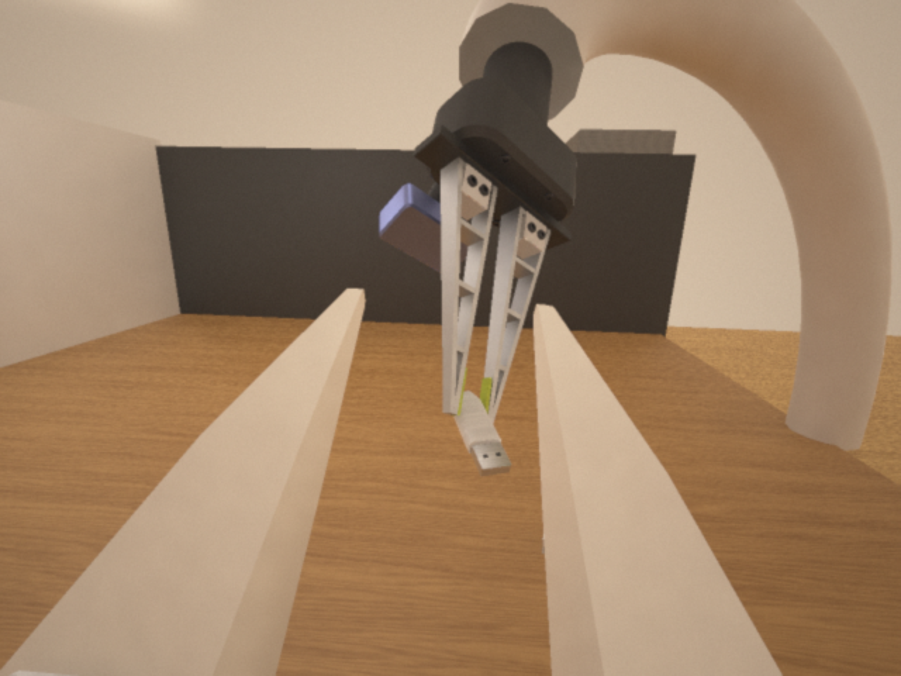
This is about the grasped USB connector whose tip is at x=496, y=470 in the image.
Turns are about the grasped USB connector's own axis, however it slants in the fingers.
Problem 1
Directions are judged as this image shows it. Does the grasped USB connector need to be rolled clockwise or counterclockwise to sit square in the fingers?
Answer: clockwise

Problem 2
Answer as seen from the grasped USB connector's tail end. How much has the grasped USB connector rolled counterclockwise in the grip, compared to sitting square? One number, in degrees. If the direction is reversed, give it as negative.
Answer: -31

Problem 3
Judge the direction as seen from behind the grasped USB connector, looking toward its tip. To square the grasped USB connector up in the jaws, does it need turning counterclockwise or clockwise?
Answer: counterclockwise
